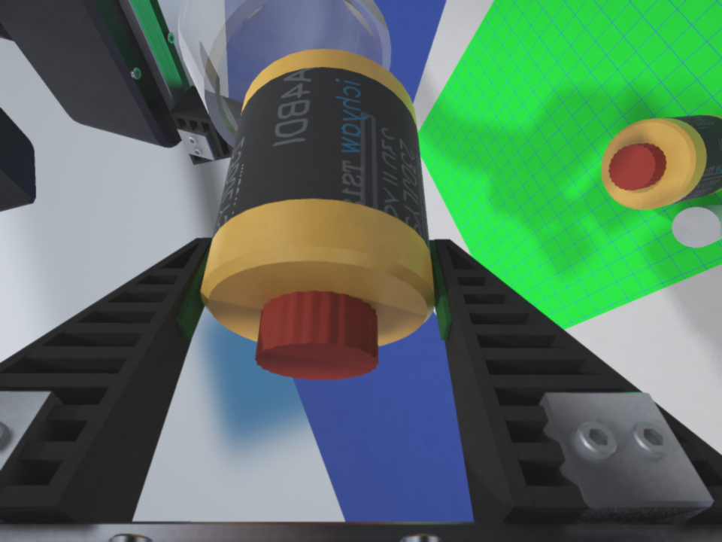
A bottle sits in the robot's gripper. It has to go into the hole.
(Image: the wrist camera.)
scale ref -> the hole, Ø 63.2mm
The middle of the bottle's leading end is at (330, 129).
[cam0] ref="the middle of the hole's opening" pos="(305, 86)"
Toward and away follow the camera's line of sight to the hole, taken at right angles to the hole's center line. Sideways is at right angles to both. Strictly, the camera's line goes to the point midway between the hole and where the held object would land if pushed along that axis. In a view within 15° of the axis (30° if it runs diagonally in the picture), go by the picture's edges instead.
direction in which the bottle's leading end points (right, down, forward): [0.00, -0.86, 0.50]
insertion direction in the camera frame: [-0.45, -0.79, 0.42]
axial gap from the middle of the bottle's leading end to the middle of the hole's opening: 30.1 mm
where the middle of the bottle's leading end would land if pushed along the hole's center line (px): (296, 76)
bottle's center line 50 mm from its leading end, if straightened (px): (404, 241)
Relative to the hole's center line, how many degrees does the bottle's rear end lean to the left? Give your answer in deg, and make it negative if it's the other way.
24
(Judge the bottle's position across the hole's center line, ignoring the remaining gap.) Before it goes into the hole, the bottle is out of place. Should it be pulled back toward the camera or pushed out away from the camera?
Pushed out
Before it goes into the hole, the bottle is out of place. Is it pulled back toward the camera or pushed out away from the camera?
Pulled back
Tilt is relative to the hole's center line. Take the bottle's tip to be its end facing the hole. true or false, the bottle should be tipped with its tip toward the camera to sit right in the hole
true
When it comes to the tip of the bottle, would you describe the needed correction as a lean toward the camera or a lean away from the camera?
Toward
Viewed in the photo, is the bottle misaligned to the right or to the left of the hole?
Left
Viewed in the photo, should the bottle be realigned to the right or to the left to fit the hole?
Right
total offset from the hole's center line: 5.8 mm
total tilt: 27°
